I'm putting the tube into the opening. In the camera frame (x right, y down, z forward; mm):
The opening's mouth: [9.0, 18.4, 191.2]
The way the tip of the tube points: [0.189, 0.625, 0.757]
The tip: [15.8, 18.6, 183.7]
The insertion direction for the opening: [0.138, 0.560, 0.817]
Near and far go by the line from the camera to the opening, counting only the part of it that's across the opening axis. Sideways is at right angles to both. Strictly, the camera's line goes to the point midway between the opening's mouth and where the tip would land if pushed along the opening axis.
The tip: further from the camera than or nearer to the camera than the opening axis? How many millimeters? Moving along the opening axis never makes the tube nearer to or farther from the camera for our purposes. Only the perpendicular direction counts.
5.2 mm nearer

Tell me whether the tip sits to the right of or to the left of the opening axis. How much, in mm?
7.0 mm right

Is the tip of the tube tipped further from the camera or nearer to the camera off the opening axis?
Nearer

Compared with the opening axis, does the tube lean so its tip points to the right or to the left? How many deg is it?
2.4 degrees right
